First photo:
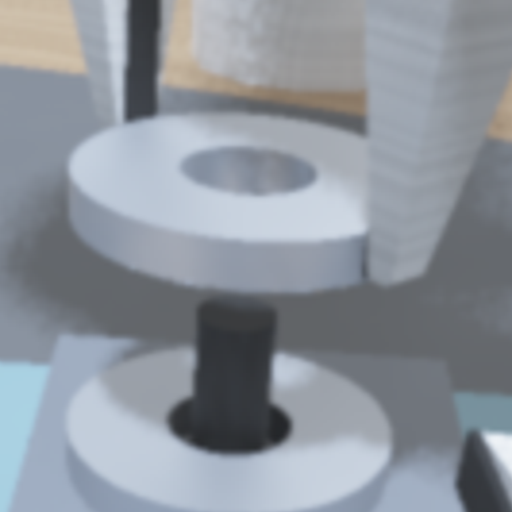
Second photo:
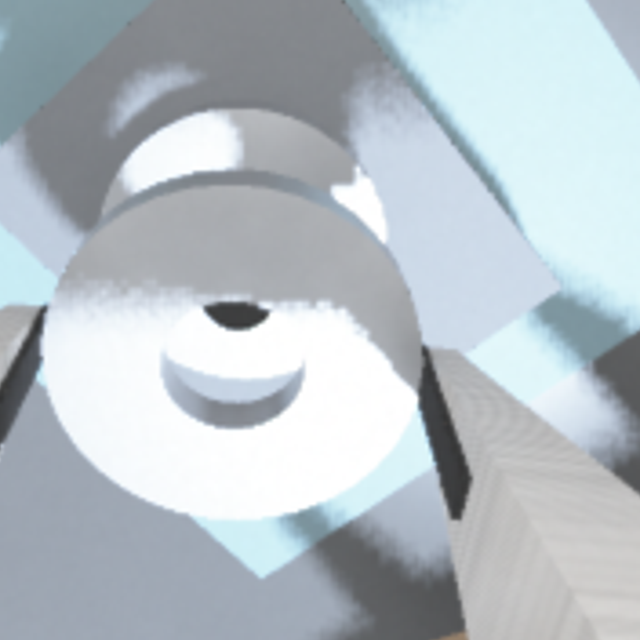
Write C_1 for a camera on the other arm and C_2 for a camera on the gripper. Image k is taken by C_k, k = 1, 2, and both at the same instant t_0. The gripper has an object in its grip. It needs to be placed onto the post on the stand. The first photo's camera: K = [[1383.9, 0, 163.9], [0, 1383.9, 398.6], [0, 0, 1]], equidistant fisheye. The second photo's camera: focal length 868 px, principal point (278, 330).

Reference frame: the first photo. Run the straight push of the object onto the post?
Yes. It's lined up and straight, so slide it straight on.
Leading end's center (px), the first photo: (245, 217)
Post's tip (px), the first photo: (237, 312)
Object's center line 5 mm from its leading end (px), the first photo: (247, 179)
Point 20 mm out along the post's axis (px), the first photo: (247, 165)
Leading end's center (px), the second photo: (235, 342)
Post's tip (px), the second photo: (237, 297)
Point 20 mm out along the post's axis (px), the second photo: (230, 370)
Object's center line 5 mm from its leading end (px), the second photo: (233, 362)
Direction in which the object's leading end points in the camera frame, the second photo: [-0.01, -0.45, 0.89]
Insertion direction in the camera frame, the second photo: [0.00, -0.45, 0.89]
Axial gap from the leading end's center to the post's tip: 13.1 mm
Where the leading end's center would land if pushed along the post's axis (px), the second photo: (239, 297)
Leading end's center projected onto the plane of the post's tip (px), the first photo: (238, 313)
